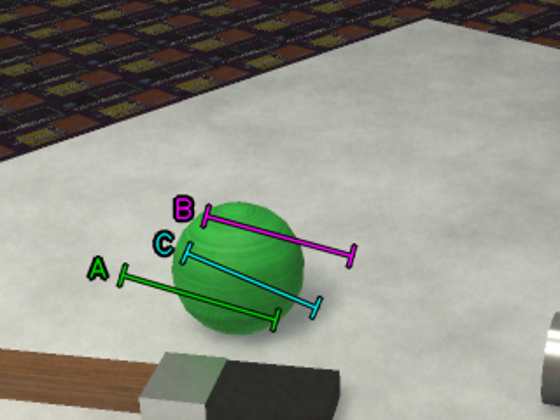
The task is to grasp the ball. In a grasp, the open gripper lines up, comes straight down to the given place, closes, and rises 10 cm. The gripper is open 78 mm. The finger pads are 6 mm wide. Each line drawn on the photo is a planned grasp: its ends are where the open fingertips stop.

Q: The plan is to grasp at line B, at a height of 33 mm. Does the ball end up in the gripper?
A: No
